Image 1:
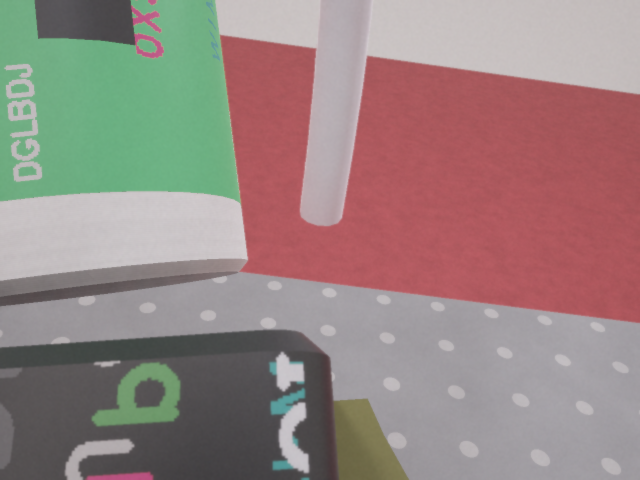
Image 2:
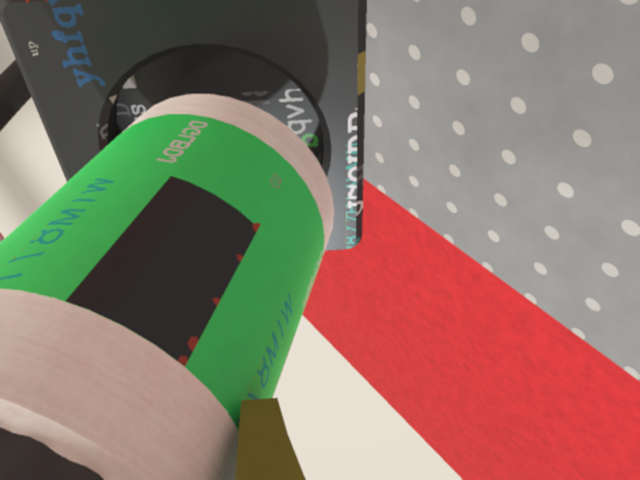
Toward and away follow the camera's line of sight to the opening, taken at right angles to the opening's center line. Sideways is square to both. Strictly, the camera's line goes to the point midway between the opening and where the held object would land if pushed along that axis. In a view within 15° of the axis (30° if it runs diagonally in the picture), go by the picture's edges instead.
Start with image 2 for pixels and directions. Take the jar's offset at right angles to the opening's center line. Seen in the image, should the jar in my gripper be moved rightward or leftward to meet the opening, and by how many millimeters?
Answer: Leftward, 4.2 mm
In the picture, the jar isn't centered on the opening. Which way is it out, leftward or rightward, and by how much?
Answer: Rightward, 4.2 mm
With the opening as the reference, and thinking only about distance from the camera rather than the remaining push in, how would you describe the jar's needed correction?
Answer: Further from the camera
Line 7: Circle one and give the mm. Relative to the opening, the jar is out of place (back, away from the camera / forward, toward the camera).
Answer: Forward, toward the camera, 1.2 mm
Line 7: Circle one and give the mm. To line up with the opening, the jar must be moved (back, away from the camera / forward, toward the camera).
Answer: Back, away from the camera, 1.2 mm
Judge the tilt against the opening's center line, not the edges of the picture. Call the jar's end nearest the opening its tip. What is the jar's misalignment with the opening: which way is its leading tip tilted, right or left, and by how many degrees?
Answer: Right, 17 degrees
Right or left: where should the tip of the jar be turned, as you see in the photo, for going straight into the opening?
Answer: left
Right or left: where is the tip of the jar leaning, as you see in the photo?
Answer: right
